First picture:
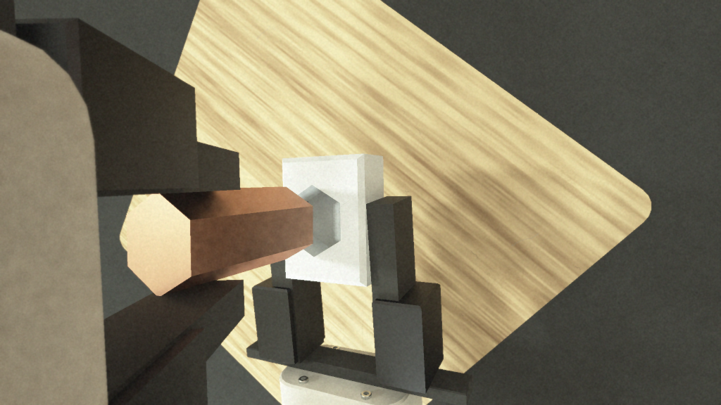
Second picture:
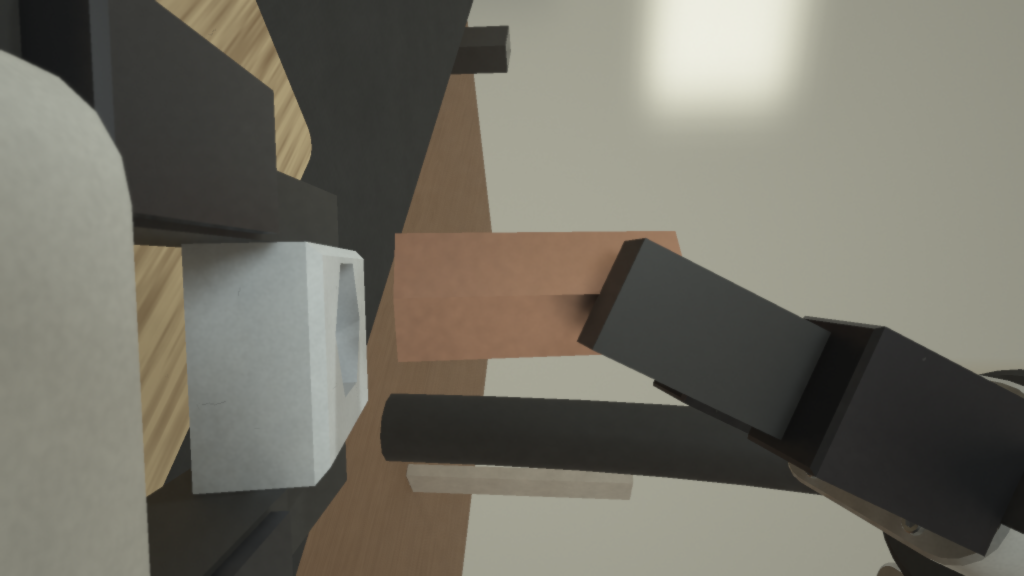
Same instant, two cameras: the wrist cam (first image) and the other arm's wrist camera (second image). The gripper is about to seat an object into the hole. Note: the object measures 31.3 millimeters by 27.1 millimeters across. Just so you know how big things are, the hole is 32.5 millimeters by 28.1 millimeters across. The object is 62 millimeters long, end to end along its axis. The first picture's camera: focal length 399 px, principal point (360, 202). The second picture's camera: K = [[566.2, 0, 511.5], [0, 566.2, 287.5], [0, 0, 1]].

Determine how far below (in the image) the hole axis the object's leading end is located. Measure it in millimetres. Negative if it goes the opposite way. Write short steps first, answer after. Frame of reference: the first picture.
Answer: Leading end at (286, 223), hole at (312, 221)
Gap along the axis ≈ 11.2 mm
Pushed straight in, it lands at (301, 220)
Its miss has a component of 2.3 px up in the image
Scale that way ≈ 2.22 px/mm
Offset = 2.3 / 2.22 = 1.0 mm
Answer: -1.0

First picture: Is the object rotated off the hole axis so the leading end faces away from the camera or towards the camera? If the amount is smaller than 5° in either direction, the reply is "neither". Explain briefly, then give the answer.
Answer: If it were straight, the object would be seen about 38° from end-on
It's seen about 37° from end-on
Its tail end leans 38 - 37 = 1° towards the camera, so its leading end points away from the camera
Answer: neither

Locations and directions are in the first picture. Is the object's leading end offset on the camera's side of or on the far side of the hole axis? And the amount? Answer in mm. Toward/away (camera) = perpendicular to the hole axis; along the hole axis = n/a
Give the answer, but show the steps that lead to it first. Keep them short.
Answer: The first picture: leading end at (286, 223), hole at (312, 221)
The second picture: leading end at (399, 297), hole at (349, 326)
Let g be the gap along the axis, d the offset away from the first picture's camera, and s the offset downward in the first picture
s ≈ -1.1 mm
In the first picture it looks 11.4 mm out along the axis: 0.56 g + 0.83 d = 11.4
In the second picture it looks 11.0 mm out along the axis: 0.99 g - 0.04 d - 0.15 s = 11.0
Solving: g = 11.2 mm, d = 6.2 mm
Answer: 6.2 mm to the far side

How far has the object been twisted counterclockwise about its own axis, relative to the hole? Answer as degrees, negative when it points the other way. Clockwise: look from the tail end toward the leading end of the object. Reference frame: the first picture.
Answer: -2

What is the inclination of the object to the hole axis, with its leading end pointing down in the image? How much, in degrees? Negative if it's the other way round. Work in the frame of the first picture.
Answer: 0
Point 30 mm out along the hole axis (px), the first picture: (269, 228)
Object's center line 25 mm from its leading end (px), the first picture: (245, 229)
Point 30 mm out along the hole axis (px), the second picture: (483, 321)
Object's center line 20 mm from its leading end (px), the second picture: (488, 295)
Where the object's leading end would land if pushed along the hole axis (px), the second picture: (348, 298)

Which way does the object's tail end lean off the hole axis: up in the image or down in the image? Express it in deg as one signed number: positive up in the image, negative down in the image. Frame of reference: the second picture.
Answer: 0

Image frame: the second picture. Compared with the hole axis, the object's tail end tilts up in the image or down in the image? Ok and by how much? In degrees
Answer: 0°

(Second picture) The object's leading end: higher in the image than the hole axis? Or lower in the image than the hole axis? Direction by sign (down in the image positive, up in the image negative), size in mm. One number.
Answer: -6.2

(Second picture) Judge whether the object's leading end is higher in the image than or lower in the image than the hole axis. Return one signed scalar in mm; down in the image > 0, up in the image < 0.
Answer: -6.2
